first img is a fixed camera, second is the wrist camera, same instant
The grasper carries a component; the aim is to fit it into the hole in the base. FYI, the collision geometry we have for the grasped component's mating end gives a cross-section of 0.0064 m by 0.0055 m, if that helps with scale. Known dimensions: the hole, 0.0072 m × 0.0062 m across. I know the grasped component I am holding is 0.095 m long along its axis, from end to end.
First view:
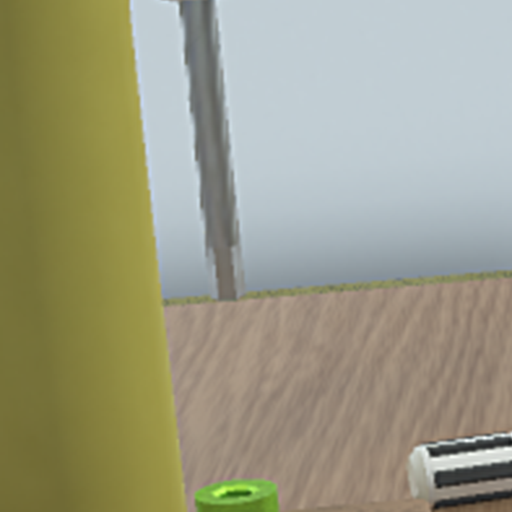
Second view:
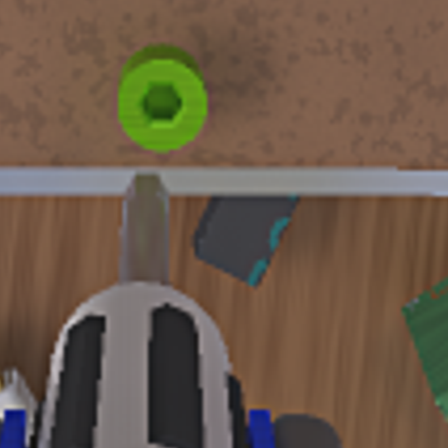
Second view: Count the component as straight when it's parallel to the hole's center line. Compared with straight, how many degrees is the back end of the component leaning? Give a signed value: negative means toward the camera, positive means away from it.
-4°
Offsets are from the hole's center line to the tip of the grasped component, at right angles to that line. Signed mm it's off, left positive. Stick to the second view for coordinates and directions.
3 mm
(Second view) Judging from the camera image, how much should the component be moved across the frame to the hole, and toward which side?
3 mm toward the right
